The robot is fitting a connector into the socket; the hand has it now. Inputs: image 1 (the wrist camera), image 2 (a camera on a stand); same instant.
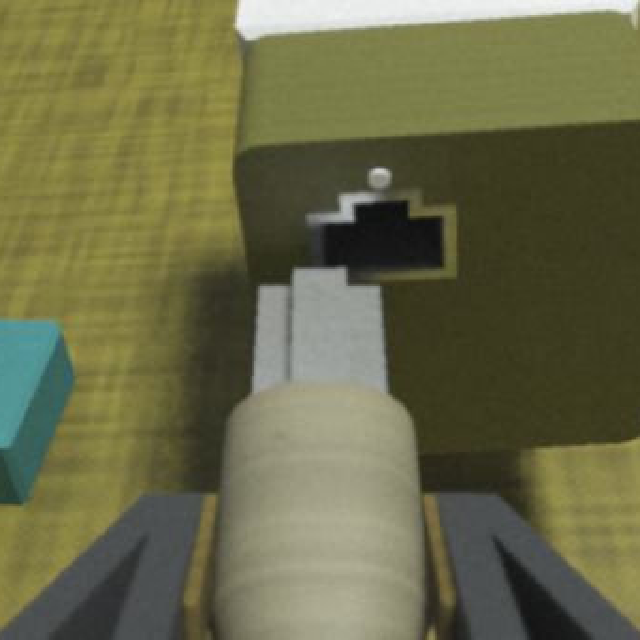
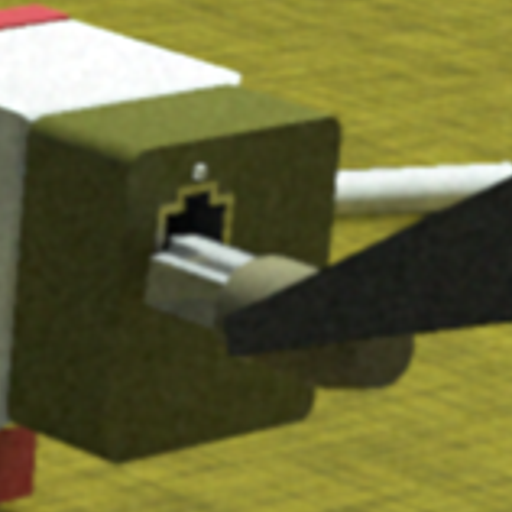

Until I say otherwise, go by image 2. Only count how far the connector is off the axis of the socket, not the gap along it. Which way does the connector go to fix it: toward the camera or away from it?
Away from the camera, 5 mm.
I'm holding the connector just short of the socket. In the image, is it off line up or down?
down
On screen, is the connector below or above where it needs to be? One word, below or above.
below
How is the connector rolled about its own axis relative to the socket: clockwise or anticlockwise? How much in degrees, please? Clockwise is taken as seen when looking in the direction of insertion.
4.6° clockwise
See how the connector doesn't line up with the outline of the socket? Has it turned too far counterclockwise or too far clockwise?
clockwise
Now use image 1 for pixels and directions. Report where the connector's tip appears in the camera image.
(319, 308)
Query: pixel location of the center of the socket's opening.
(383, 246)
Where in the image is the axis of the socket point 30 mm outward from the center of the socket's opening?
(402, 506)
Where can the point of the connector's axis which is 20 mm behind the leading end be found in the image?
(319, 478)
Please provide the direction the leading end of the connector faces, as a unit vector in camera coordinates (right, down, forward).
[0.00, -0.58, 0.82]
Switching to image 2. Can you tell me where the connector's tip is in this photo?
(176, 276)
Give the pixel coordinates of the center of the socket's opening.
(193, 232)
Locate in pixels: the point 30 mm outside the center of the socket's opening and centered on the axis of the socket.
(352, 288)
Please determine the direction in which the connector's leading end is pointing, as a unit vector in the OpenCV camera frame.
[-0.67, -0.33, 0.66]
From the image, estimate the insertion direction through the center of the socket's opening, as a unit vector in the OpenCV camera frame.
[-0.67, -0.32, 0.67]
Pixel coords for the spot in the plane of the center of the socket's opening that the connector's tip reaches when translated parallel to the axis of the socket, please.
(156, 269)
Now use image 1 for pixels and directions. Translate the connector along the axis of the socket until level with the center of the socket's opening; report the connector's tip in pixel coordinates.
(319, 282)
